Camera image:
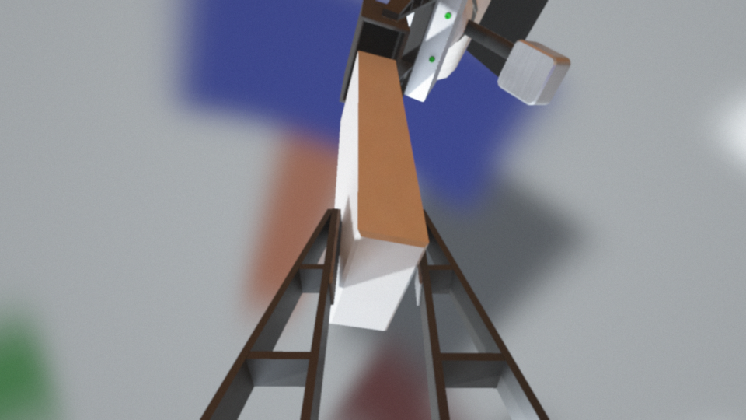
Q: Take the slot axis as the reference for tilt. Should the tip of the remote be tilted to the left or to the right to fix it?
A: The tip should be tilted to the right.

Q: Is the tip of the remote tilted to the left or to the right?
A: The tip is tilted to the left.

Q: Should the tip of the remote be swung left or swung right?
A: It should be swung right.

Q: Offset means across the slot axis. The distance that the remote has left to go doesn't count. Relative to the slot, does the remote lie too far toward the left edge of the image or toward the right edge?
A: It lies too far toward the left edge.

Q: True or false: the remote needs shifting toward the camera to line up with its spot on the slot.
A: True

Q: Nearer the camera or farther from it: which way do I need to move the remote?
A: Nearer the camera.

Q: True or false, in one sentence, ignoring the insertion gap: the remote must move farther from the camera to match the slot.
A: False, it must not move farther from the camera.

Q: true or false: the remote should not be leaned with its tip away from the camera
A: false

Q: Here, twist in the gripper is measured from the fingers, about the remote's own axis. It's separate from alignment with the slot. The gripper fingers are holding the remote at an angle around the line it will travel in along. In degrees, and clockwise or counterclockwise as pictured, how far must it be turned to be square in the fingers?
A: 15 degrees, counterclockwise

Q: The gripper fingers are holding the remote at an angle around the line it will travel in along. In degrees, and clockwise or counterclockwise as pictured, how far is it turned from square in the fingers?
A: 15 degrees, clockwise

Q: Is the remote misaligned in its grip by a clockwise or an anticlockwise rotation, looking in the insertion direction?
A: Clockwise
